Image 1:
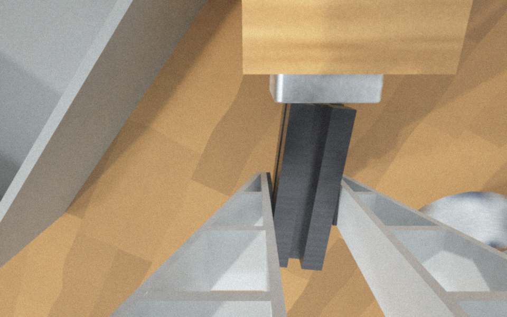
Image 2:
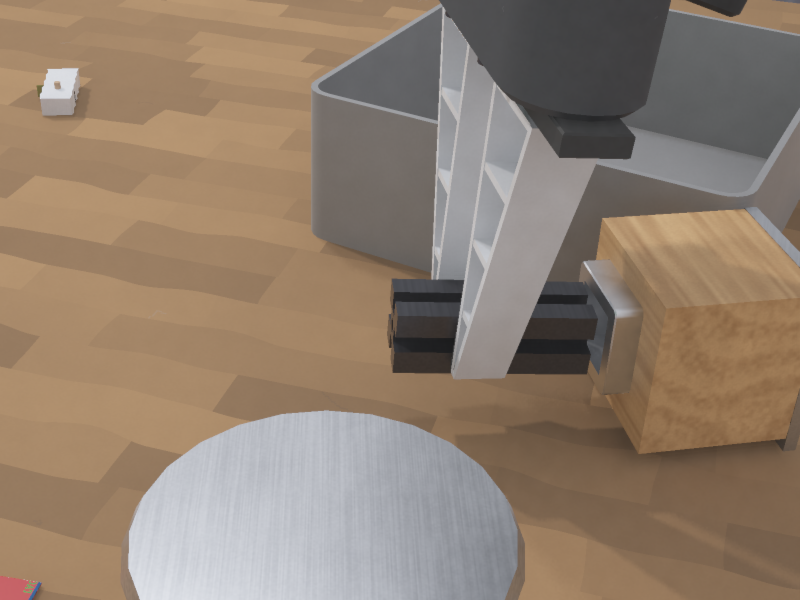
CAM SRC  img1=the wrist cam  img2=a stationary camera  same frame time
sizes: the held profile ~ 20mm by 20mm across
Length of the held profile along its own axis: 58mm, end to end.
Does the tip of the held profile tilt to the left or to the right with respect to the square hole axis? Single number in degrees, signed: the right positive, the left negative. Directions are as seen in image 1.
6
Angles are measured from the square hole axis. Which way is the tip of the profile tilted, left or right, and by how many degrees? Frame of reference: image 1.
Right, 6 degrees
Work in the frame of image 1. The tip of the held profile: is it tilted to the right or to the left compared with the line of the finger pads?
Right
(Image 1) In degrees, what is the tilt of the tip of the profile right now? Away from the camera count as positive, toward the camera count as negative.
+3°
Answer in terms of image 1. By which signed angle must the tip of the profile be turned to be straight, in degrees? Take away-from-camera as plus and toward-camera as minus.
-3°
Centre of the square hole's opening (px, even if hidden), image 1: (317, 95)
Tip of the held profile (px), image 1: (316, 102)
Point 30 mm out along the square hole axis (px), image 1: (311, 179)
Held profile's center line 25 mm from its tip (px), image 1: (304, 172)
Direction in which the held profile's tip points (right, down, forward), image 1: [0.11, -0.95, -0.31]
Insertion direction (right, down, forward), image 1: [0.00, -0.94, -0.34]
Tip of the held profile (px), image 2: (584, 327)
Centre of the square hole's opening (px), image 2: (591, 327)
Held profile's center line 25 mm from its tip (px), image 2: (502, 326)
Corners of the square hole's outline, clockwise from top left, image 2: (584, 280), (608, 317), (598, 375), (576, 336)
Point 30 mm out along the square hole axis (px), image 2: (495, 335)
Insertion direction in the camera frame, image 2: [0.98, -0.07, 0.19]
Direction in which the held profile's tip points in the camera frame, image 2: [0.99, 0.02, 0.12]
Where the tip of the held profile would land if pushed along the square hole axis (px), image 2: (591, 327)
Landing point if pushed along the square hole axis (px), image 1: (317, 95)
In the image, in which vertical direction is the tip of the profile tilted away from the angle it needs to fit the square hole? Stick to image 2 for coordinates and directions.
Down
